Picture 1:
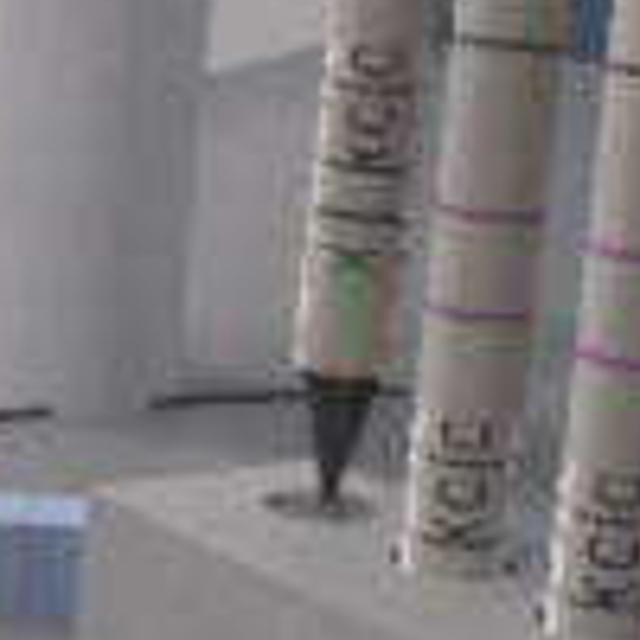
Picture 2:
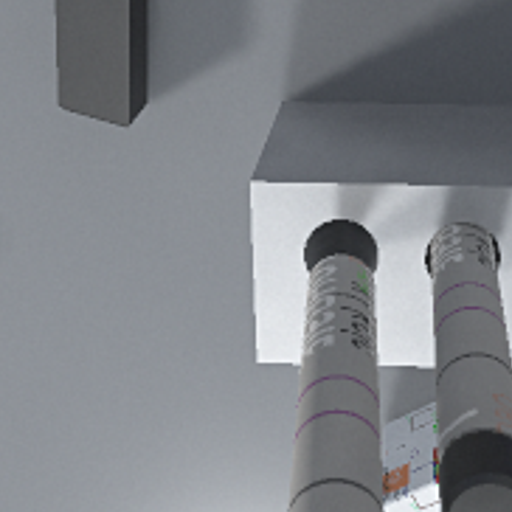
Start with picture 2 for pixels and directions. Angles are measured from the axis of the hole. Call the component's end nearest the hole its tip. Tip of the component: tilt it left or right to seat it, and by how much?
Right by 2.4°
